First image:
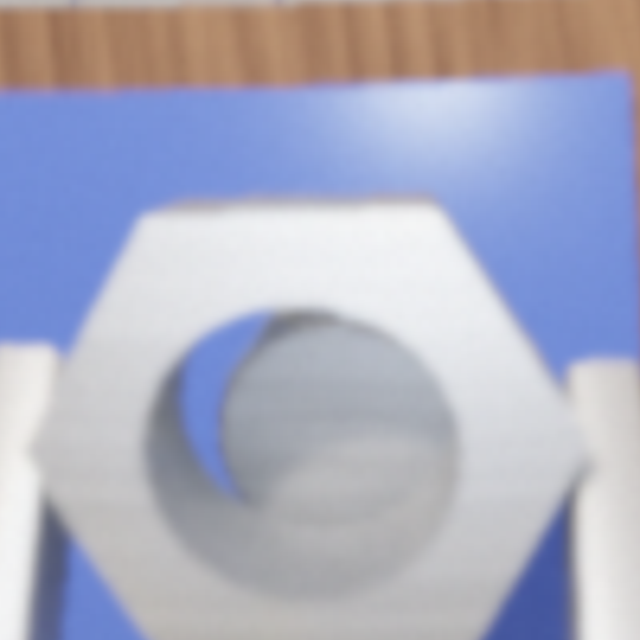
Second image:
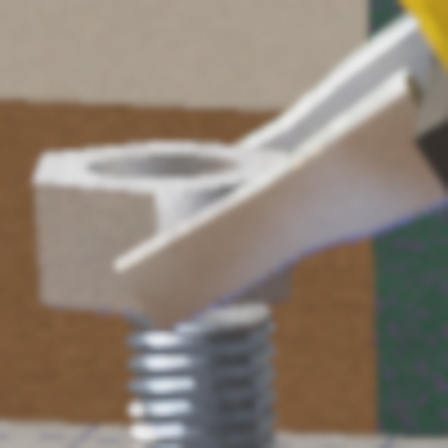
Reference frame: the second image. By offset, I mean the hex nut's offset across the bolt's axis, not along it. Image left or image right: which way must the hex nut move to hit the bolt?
Image right
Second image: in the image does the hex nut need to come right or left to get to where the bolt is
right
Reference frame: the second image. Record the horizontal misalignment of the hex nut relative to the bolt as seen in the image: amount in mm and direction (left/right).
3.9 mm left
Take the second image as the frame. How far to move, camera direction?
0.8 mm away from the camera.
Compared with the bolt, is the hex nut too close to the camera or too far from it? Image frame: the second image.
Too close
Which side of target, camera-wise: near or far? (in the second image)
Near.
